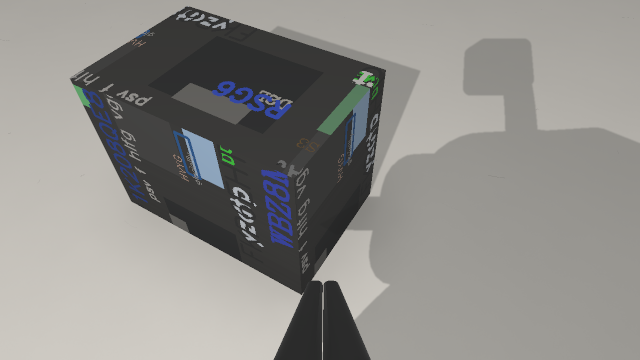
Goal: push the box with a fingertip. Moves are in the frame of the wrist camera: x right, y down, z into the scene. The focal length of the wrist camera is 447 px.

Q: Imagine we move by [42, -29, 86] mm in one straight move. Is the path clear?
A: Yes

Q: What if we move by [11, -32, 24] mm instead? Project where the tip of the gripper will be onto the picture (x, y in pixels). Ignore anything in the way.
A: [353, 191]

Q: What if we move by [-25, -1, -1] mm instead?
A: [238, 294]

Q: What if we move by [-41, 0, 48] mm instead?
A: [223, 267]
